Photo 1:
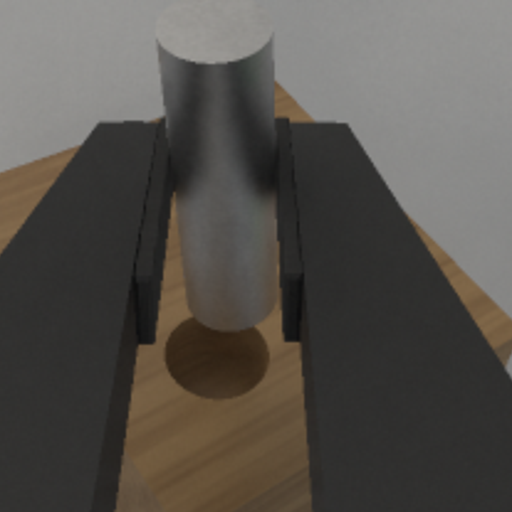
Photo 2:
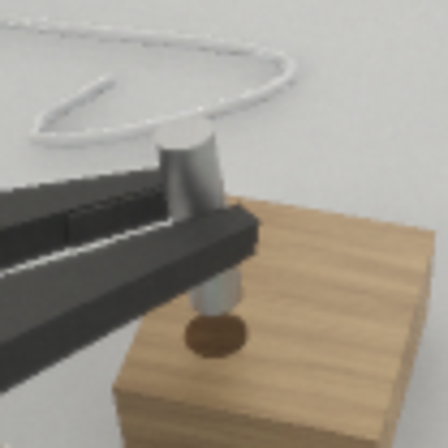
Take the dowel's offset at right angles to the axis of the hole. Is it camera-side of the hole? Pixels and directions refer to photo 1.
No.
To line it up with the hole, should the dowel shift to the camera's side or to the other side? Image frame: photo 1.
the camera's side
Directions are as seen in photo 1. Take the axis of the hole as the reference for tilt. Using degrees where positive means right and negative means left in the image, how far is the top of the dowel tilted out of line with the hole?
-9°
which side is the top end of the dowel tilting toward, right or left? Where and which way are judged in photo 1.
left
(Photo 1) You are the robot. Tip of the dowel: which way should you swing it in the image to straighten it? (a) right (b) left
b
